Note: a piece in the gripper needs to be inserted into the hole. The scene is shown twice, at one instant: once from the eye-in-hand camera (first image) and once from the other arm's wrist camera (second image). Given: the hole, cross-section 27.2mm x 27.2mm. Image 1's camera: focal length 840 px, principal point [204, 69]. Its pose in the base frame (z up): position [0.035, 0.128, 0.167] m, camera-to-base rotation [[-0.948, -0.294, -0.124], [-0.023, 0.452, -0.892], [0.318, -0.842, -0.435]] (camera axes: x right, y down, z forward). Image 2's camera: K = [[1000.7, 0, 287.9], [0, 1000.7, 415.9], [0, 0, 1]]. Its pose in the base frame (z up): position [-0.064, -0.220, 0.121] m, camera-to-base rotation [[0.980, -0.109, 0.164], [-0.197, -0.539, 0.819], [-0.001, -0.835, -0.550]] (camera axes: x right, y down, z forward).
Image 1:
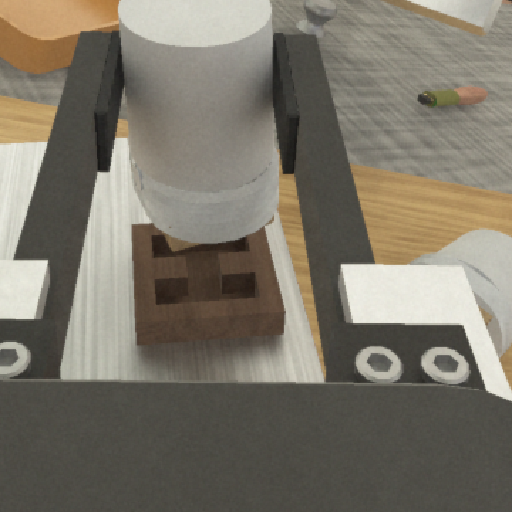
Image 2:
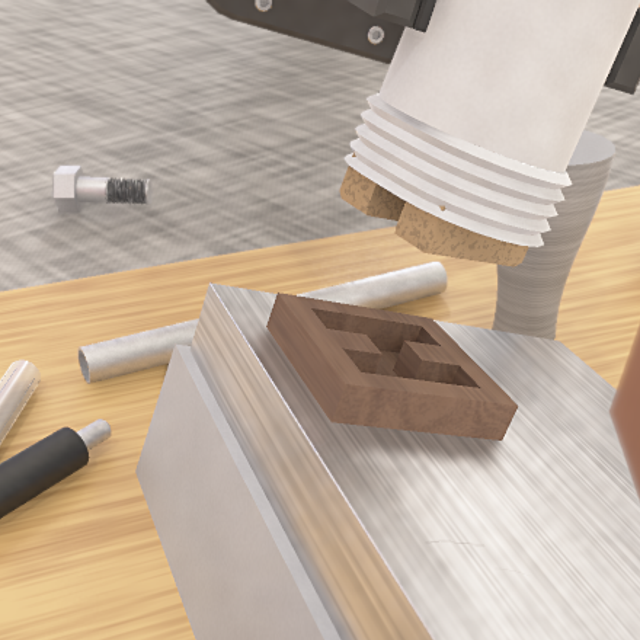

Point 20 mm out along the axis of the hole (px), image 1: [203, 207]
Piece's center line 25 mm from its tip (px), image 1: [200, 125]
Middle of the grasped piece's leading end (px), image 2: [427, 232]
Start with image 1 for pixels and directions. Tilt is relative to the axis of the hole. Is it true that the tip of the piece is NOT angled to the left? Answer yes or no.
yes
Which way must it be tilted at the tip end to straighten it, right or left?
left
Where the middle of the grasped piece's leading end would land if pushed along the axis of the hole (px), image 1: [204, 274]
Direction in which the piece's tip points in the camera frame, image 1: [0.04, 0.86, 0.51]
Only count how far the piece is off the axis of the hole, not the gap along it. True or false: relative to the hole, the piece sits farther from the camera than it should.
False
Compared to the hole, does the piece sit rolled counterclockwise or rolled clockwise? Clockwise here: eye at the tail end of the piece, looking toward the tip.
Counterclockwise
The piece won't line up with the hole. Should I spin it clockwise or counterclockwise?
Spin it 14.8° clockwise.
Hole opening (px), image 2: [393, 347]
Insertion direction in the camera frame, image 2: [-0.30, 0.85, 0.44]
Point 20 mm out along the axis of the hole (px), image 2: [430, 255]
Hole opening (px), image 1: [203, 265]
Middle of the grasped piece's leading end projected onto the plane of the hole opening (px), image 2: [386, 338]
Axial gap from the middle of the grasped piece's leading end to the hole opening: 23.2 mm
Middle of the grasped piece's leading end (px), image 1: [204, 206]
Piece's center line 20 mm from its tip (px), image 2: [469, 132]
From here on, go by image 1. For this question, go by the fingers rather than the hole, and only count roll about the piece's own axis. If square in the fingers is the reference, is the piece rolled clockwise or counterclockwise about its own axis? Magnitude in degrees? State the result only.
Counterclockwise, 20.6°
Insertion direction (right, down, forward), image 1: [0.00, 0.87, 0.49]
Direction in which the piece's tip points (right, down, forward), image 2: [-0.33, 0.85, 0.40]
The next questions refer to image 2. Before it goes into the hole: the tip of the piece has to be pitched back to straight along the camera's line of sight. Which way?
Away from the lens
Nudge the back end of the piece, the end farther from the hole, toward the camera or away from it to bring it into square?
Toward the camera
